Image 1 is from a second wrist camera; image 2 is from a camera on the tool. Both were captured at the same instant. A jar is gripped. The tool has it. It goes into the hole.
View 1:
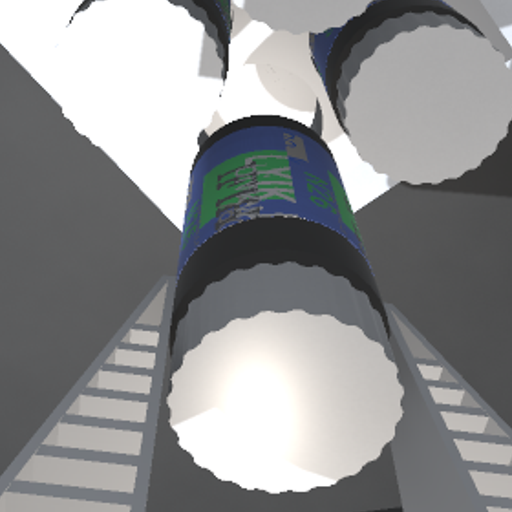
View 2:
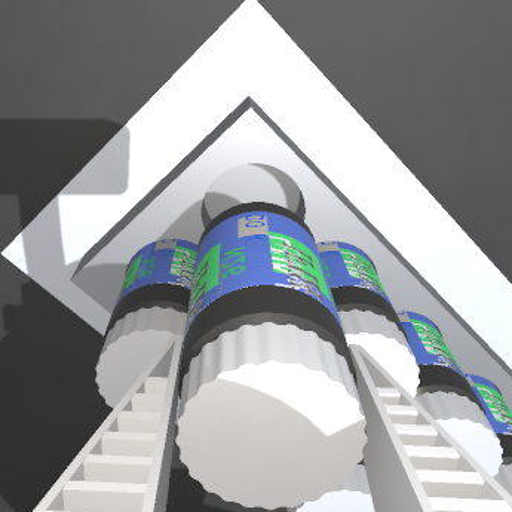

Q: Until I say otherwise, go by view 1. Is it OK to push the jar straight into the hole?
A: Yes. It's lined up and straight, so slide it straight in.
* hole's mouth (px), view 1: [258, 125]
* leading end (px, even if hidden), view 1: [263, 180]
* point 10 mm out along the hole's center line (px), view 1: [259, 138]
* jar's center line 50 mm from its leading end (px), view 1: [275, 301]
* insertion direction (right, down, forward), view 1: [0.01, -0.38, 0.93]
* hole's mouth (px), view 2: [253, 213]
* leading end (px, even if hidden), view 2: [256, 255]
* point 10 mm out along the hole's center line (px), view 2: [254, 223]
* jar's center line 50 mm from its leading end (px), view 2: [264, 354]
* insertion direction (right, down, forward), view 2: [0.01, -0.37, 0.93]
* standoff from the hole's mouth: 35.5 mm
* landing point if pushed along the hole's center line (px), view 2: [252, 211]
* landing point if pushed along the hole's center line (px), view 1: [259, 127]
